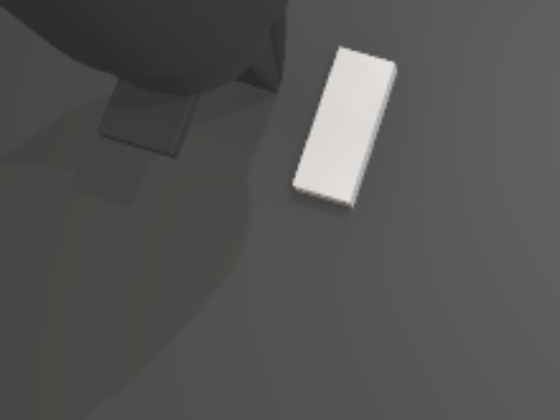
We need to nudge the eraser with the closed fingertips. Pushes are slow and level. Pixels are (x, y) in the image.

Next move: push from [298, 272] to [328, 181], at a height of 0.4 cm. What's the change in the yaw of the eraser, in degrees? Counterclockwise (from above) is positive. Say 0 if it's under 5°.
0
